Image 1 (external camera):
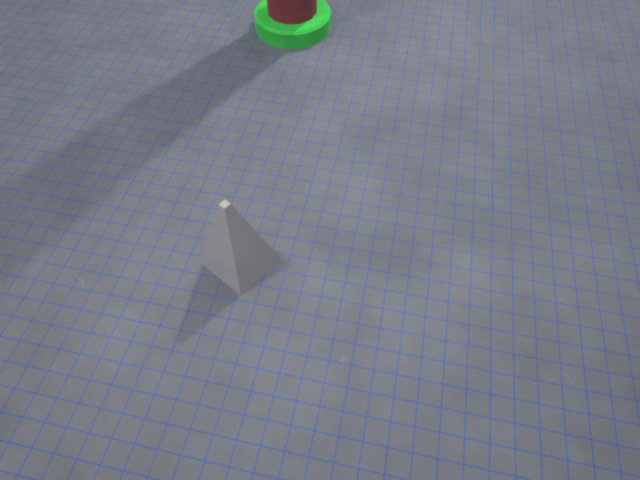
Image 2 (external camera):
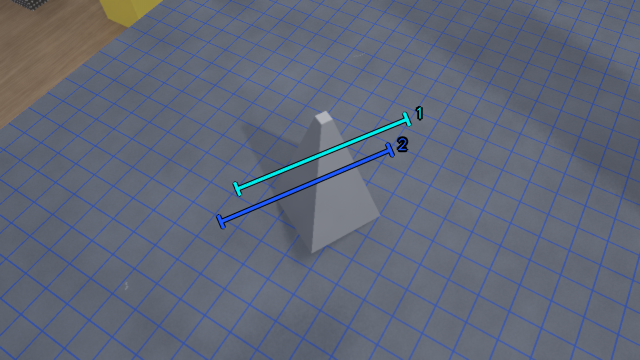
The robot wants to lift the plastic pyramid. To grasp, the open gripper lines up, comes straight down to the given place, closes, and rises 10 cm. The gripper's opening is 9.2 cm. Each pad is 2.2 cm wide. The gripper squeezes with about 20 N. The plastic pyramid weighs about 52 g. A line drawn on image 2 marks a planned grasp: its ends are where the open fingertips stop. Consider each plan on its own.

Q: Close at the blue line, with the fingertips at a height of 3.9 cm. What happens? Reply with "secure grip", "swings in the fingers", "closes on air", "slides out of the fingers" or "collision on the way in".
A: secure grip

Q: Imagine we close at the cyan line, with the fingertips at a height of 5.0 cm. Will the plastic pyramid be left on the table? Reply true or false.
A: false
